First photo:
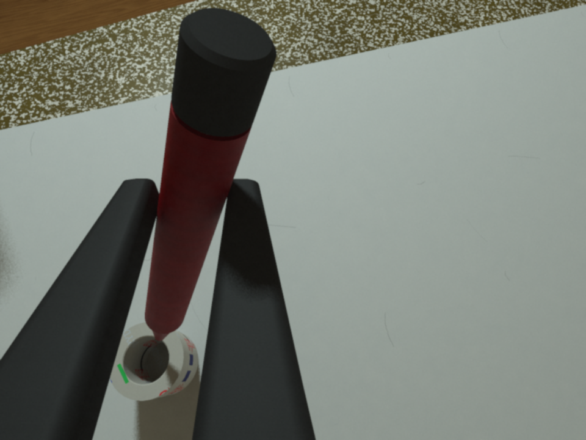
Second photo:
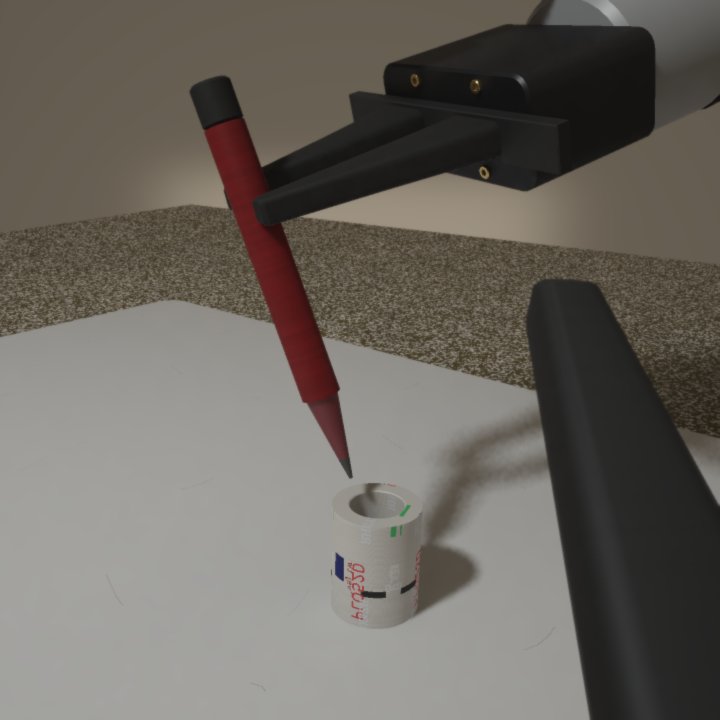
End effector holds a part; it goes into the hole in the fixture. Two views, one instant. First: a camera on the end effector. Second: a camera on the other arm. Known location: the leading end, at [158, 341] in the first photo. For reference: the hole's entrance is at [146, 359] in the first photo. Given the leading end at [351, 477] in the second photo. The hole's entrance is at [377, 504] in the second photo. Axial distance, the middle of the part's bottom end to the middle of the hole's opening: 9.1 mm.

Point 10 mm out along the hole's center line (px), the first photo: [139, 359]
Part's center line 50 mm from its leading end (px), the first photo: [169, 294]
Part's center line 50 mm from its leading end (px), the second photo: [303, 345]
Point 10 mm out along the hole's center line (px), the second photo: [378, 478]
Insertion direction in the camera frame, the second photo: [-0.02, 0.95, 0.31]
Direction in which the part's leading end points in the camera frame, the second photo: [0.32, 0.93, 0.19]
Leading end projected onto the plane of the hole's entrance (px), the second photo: [350, 500]
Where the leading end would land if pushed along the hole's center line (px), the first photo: [163, 343]

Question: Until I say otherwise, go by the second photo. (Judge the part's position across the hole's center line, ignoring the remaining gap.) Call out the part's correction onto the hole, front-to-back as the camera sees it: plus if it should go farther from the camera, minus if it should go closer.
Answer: -1.6 mm

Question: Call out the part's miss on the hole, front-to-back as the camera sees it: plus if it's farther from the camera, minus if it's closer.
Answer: +1.6 mm

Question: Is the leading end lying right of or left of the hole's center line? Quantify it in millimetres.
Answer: Left, 9.5 mm

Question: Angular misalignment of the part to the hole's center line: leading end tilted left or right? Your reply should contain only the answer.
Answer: Right

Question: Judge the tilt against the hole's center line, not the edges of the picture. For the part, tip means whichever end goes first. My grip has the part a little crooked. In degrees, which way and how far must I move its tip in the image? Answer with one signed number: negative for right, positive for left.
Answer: 20°

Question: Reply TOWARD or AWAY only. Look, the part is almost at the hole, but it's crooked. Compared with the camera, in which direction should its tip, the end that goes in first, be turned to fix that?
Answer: AWAY

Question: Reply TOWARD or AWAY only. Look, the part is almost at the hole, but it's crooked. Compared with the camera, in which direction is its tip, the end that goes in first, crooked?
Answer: TOWARD

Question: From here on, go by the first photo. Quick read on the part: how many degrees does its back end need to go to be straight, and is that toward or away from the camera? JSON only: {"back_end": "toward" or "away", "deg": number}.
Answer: {"back_end": "away", "deg": 14}

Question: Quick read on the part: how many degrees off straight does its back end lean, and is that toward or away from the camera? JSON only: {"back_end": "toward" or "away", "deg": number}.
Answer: {"back_end": "toward", "deg": 14}
